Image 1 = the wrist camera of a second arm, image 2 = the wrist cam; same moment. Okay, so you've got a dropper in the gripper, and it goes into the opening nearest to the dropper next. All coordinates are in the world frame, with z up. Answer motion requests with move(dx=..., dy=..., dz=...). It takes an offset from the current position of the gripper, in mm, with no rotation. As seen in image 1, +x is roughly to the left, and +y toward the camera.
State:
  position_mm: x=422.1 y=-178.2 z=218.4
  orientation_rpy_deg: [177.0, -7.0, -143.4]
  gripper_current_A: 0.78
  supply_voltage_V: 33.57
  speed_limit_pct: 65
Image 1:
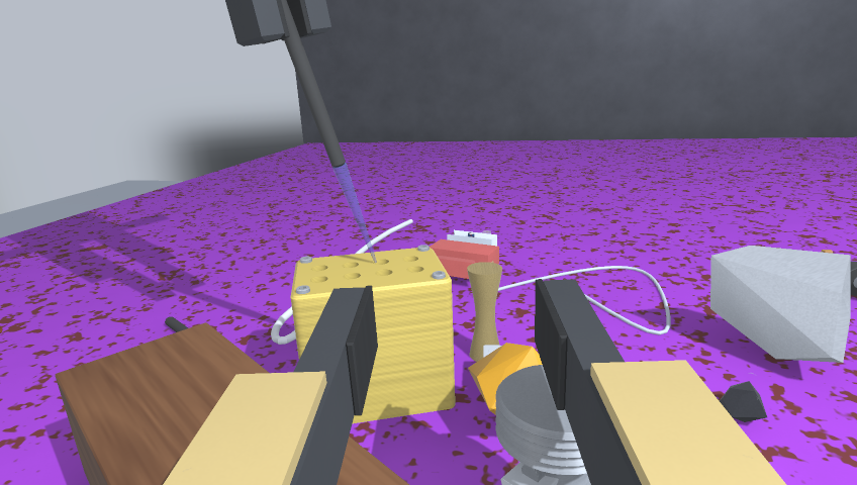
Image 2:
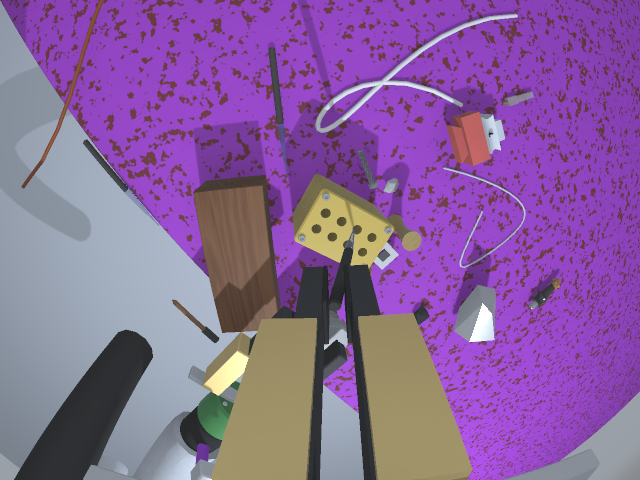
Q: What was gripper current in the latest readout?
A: 0.78 A
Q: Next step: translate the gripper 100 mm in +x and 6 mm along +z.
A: move(dx=100.0, dy=0.0, dz=6.0)
